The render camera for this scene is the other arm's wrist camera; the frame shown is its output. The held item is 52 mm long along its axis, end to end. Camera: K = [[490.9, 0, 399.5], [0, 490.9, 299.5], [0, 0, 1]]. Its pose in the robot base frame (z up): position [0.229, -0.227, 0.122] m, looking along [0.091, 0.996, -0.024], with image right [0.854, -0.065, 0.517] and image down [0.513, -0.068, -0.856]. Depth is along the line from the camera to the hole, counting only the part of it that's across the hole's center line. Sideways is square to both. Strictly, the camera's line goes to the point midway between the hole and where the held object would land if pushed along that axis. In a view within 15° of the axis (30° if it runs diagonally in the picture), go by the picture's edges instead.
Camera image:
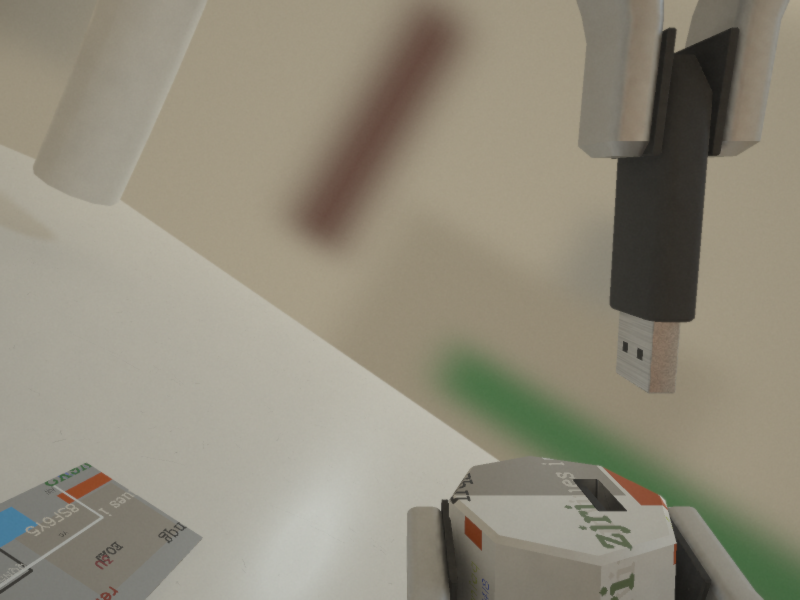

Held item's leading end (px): [643, 382]
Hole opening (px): [598, 494]
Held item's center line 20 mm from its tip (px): [651, 266]
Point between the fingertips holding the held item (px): [659, 157]
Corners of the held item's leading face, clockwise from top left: [615, 373], [639, 373], [676, 394], [647, 394]
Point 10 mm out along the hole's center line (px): [599, 438]
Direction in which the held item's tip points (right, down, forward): [0.00, 0.99, 0.13]
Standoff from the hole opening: 20.1 mm
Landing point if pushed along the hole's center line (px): [639, 496]

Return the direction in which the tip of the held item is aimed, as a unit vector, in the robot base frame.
[0.52, 0.06, -0.85]

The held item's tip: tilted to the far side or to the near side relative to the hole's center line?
Far side

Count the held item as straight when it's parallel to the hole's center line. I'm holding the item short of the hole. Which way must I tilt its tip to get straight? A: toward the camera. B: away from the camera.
A

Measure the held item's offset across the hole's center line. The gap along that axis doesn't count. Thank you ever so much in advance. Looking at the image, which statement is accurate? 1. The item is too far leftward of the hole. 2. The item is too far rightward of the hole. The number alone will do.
2

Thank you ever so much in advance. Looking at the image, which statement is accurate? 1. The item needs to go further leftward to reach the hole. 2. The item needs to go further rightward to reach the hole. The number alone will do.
1

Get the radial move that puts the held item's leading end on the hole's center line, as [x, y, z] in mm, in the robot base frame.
[-5.9, 1.3, -3.6]

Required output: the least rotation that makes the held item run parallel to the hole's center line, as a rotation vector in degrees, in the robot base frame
[-3, 0, -2]
